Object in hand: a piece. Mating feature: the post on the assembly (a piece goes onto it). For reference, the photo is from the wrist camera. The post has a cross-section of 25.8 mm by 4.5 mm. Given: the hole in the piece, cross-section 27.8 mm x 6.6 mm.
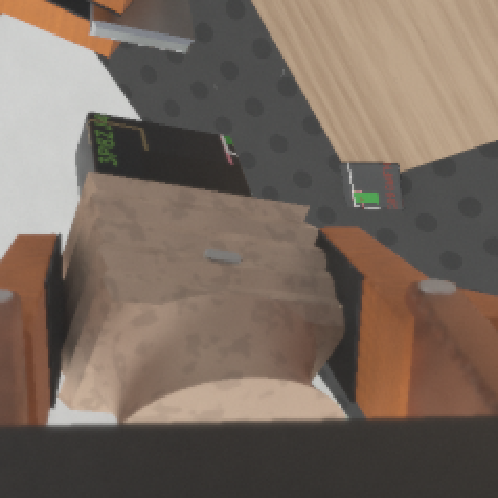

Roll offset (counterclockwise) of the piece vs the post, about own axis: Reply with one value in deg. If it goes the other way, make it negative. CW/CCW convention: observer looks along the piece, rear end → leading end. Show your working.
Across its leading end, its midline runs from [80, 134] to [222, 158]
Matched to the post, that would run from [79, 137] to [223, 156]
So it's rolled about 2° clockwise
=> -2
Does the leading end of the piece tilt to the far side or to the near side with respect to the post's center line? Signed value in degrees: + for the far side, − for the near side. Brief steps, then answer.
Leading end at [153, 147]
50 mm back along its center line: [191, 308]
If it were straight, that would be at [164, 334]
The difference has a component of 20.9 px to the near side
At about 2.94 px/mm, that's 20.9 / 2.94 = 7.1 mm
Its rear end leans asin(7.1 / 50) = 8° that way, so its leading end points to the far side
=> 8
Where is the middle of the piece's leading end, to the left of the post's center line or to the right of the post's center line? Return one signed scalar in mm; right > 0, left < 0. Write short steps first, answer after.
Leading end at [153, 147], post at [142, 40]
Gap along the axis ≈ 31.2 mm
Pushed straight on, it lands at [147, 60]
Its miss has a component of 4.3 px right
Scale that way ≈ 4.0 px/mm
Offset = 4.3 / 4.0 = 1.1 mm
=> 1.1
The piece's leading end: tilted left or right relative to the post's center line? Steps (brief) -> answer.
Leading end at [153, 147]
50 mm back along its center line: [191, 308]
If it were straight, that would be at [164, 334]
The difference has a component of 27.2 px right
At about 5.44 px/mm, that's 27.2 / 5.44 = 5.0 mm
Its rear end leans asin(5.0 / 50) = 6° that way, so its leading end points left
=> Left
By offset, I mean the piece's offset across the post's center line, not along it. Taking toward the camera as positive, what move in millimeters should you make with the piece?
6.3 mm
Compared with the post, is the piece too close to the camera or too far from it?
Too far
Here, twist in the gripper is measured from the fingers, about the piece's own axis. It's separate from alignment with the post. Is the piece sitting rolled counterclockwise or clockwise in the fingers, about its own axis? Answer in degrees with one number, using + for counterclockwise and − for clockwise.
-17
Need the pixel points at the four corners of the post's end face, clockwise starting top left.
[96, 27], [188, 45], [186, 52], [94, 35]
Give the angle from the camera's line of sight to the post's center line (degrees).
37°
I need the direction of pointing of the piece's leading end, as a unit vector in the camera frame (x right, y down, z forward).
[-0.10, -0.67, 0.73]
